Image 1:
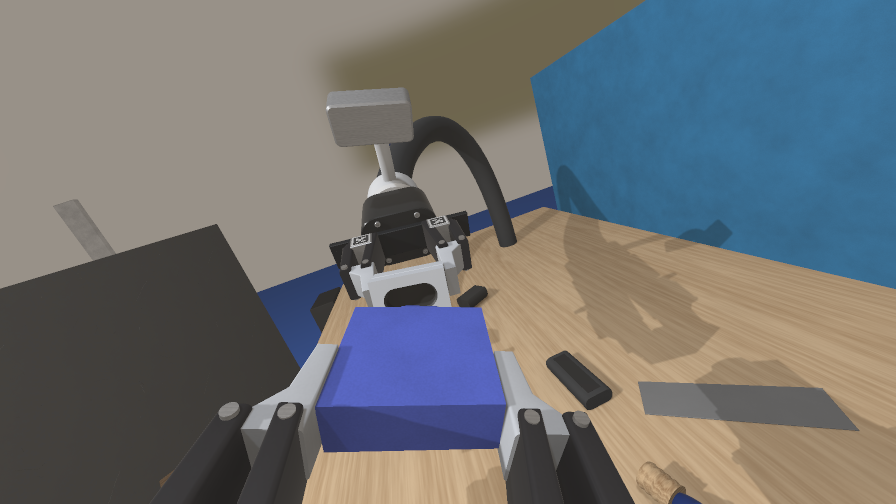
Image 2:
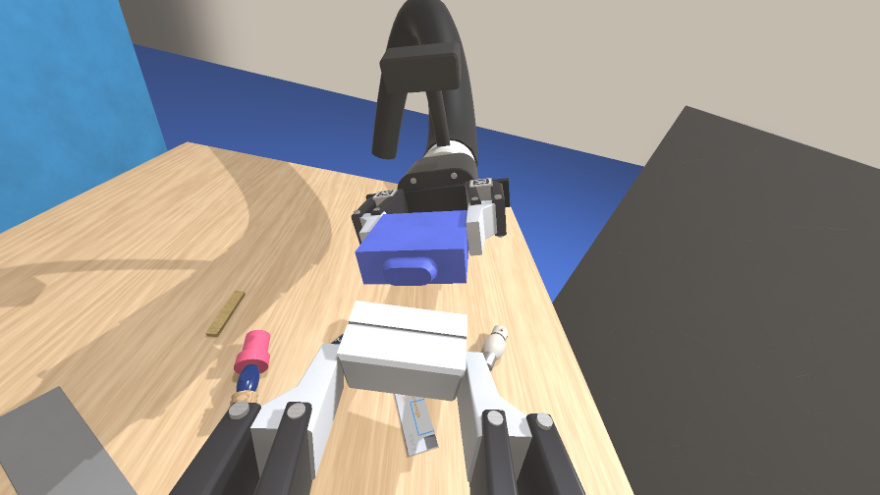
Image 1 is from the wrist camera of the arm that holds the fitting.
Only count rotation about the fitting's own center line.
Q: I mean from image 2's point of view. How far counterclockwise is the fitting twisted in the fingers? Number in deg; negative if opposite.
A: -3.2
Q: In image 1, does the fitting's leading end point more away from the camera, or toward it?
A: away
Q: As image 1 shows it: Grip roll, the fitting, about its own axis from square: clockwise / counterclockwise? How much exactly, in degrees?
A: counterclockwise, 3.2°
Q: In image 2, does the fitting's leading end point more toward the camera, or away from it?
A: toward
